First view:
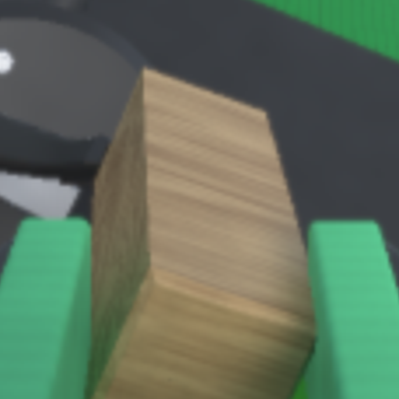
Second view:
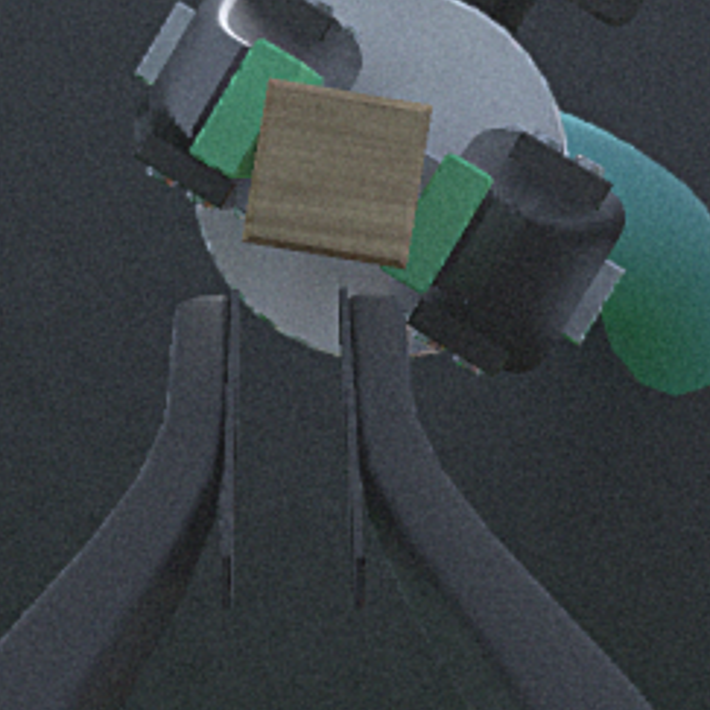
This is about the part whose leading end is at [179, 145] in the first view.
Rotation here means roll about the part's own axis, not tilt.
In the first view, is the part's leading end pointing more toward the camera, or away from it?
Away
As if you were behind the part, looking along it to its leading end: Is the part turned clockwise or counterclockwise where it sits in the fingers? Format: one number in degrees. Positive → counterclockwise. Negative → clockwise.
-22
